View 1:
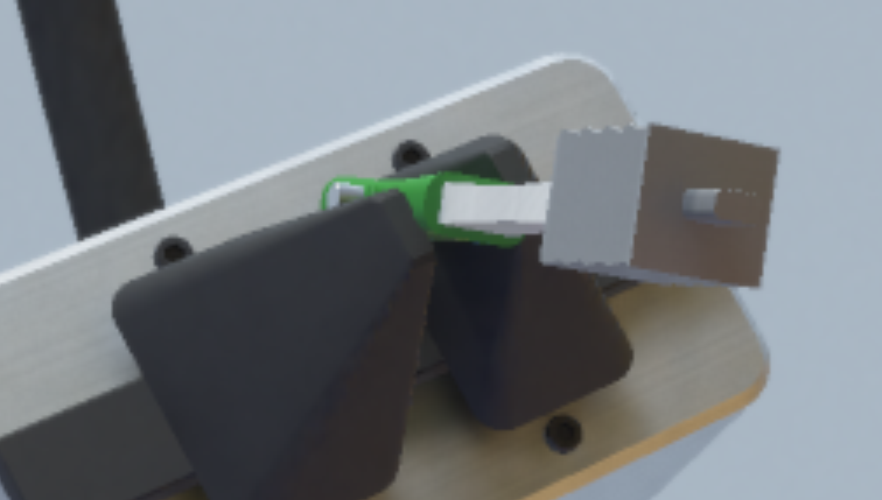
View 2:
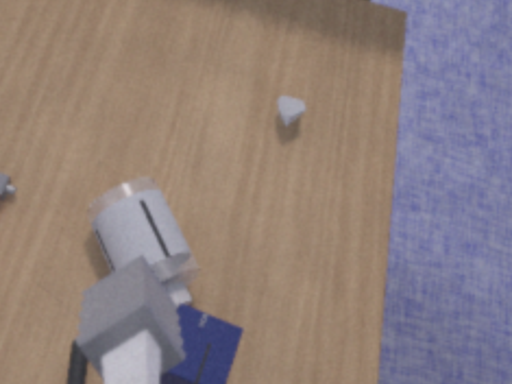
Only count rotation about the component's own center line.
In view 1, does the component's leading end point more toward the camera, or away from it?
toward
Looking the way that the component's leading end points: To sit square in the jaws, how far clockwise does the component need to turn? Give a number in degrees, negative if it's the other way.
31
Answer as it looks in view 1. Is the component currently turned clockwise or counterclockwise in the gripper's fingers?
clockwise
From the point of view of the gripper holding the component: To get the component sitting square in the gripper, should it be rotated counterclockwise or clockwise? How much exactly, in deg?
31 degrees clockwise
